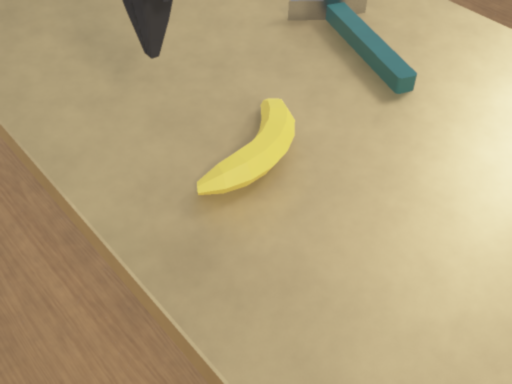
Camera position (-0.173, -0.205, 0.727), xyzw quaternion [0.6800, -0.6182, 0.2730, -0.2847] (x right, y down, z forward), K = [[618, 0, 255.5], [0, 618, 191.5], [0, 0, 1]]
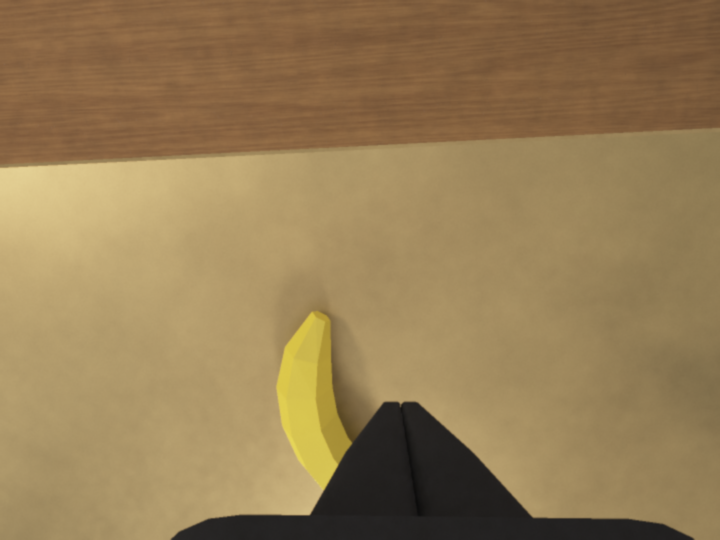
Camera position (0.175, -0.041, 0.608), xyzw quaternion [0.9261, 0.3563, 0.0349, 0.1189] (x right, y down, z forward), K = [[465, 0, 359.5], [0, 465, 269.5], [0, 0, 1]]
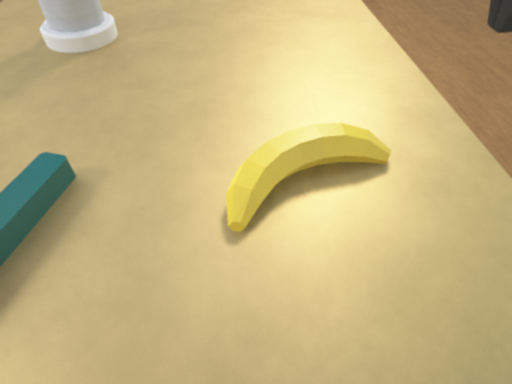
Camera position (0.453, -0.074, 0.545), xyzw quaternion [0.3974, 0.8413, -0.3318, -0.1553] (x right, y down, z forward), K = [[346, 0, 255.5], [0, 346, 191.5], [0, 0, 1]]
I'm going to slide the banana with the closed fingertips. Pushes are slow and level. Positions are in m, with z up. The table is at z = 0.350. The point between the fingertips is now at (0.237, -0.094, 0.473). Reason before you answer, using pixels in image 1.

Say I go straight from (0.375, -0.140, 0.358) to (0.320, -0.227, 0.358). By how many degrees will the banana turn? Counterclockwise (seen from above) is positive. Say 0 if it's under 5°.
Center of mass: (261, 144)
Path: (232, 85) to (313, 122)
Looking along the push, its line passes 0.066 m left of the center of mass.
Pushing on the left turns it clockwise.
Answer: -35
